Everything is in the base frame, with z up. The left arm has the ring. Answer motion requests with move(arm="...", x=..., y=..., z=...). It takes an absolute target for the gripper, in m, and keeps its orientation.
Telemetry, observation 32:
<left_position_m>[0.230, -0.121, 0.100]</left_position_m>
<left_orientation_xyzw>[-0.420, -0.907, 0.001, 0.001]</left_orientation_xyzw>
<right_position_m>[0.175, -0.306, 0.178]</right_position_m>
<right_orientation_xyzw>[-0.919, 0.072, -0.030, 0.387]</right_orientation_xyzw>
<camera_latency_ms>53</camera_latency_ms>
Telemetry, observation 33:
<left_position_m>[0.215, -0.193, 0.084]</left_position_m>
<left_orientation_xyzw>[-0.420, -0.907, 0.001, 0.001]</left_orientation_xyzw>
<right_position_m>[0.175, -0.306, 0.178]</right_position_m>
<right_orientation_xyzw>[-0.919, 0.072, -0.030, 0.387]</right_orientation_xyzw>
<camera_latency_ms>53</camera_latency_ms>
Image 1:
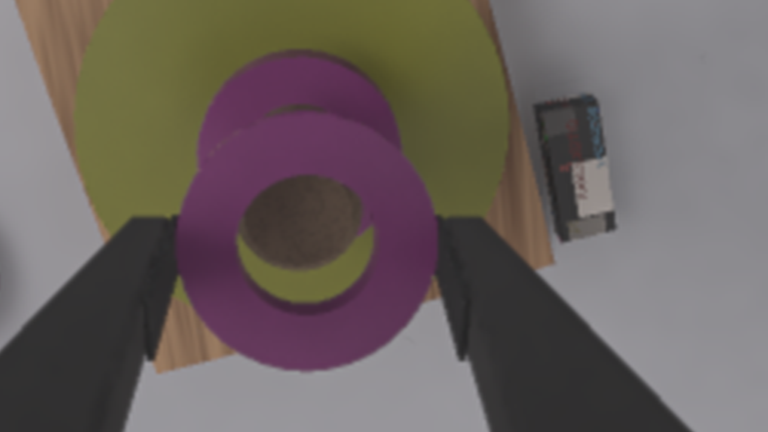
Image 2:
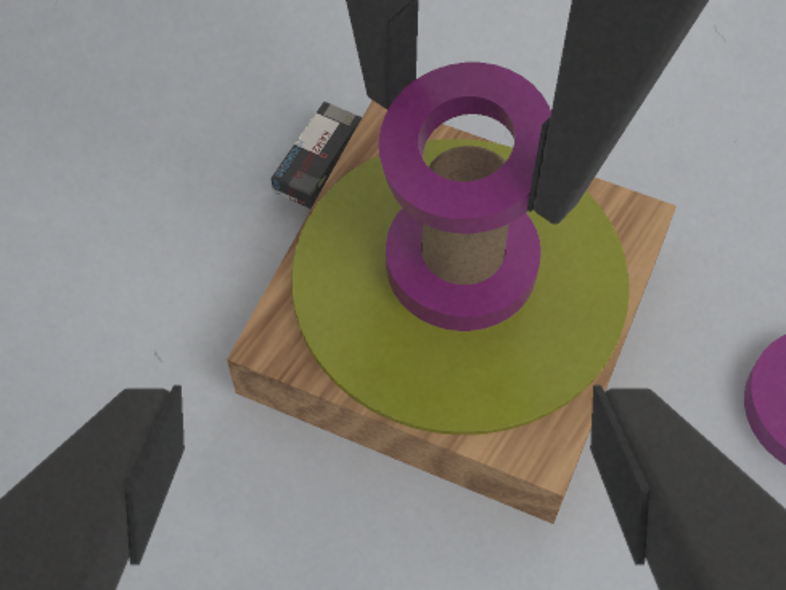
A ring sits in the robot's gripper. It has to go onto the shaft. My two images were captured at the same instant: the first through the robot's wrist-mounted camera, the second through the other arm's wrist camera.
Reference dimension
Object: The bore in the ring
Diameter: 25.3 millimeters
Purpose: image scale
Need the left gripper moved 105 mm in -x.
move(arm="left", x=0.110, y=-0.193, z=0.084)
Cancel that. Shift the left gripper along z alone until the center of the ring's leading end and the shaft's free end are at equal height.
move(arm="left", x=0.215, y=-0.193, z=0.076)
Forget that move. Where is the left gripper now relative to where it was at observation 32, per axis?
[-0.015, -0.072, -0.016]
